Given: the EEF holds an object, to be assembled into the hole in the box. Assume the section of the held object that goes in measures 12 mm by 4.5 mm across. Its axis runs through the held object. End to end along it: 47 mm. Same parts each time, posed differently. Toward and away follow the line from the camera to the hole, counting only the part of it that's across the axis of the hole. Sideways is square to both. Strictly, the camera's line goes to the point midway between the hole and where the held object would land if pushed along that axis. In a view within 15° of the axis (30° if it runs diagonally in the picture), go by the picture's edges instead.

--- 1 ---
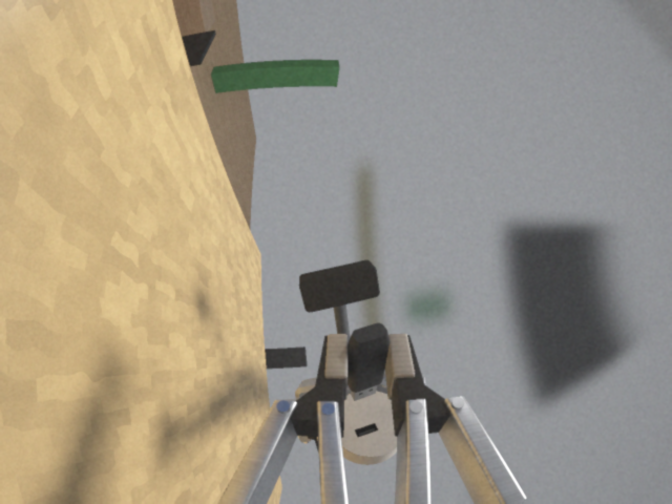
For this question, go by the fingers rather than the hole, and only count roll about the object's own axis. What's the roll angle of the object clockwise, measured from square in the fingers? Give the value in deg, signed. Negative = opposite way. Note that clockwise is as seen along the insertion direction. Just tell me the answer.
-23.1
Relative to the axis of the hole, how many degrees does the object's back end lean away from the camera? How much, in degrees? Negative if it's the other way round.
-0.9
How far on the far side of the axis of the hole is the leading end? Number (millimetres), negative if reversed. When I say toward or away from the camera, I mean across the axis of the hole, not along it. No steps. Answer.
8.2

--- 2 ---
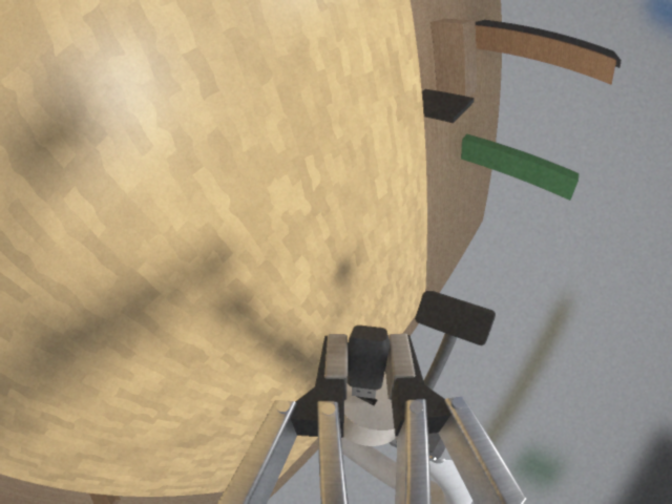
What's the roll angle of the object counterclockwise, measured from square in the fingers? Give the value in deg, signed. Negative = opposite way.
-9.3
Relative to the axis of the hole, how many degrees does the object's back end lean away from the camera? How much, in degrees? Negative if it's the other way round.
-13.8

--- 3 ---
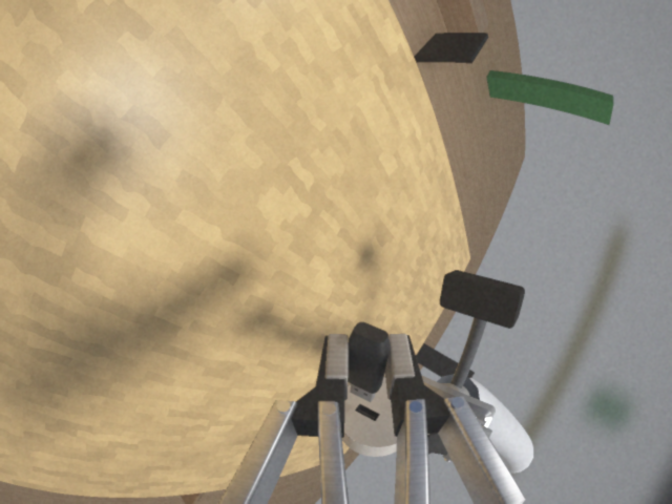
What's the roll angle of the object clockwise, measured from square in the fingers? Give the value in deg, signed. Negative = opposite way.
31.1
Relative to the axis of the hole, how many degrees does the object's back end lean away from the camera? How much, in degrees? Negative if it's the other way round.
1.2
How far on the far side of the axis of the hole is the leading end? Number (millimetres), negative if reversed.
4.2

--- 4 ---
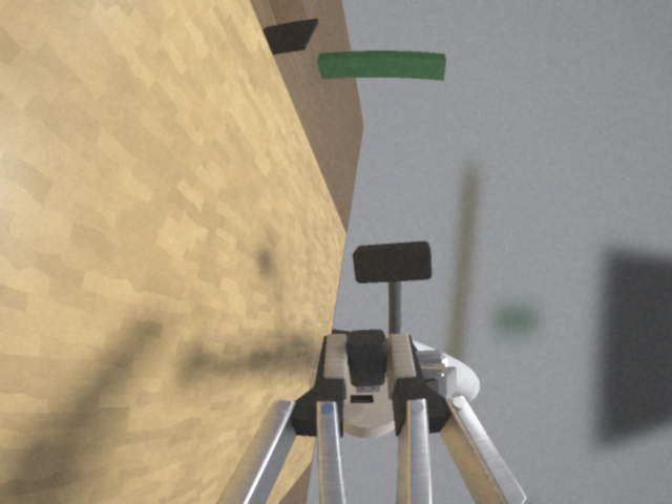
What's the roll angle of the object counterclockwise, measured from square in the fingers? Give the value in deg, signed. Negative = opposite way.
0.2
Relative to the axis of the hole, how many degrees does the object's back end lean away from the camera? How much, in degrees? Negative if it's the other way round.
-4.8
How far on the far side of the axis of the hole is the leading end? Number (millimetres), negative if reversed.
0.5

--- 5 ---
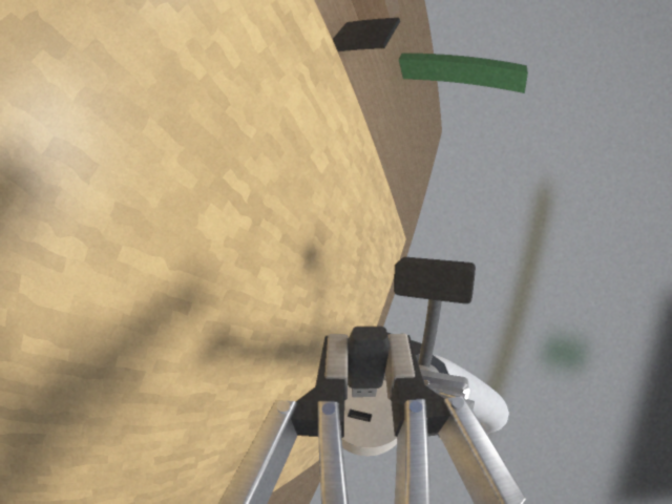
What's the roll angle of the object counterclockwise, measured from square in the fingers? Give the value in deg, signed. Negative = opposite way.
0.0
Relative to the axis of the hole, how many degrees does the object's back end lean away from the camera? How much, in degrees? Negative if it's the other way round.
1.4
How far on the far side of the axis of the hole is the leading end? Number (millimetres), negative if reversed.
6.3

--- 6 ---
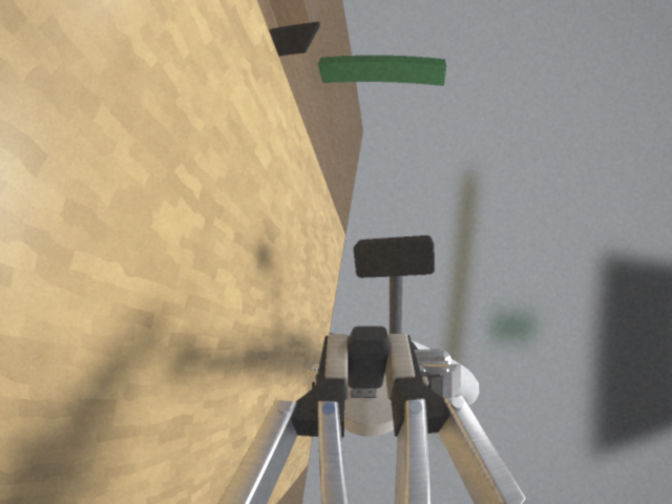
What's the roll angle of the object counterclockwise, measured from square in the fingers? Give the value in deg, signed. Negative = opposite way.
0.0
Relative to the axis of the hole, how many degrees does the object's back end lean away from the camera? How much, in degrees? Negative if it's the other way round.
0.0
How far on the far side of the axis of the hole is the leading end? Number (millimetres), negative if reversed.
0.0
